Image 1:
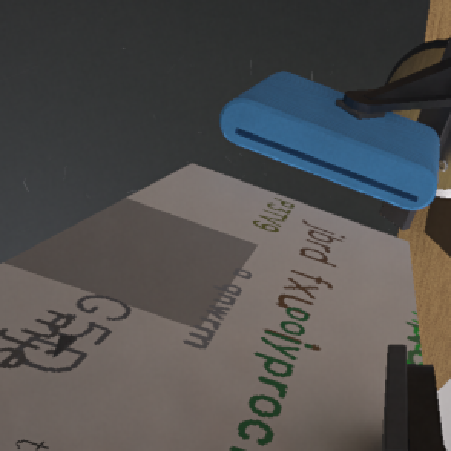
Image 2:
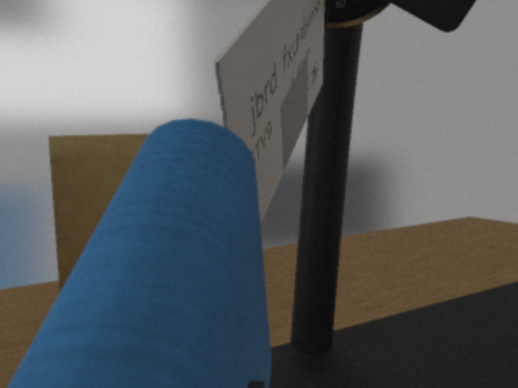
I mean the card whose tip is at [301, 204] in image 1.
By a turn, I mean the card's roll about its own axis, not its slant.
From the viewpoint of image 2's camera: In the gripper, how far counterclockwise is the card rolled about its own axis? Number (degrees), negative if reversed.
18.1
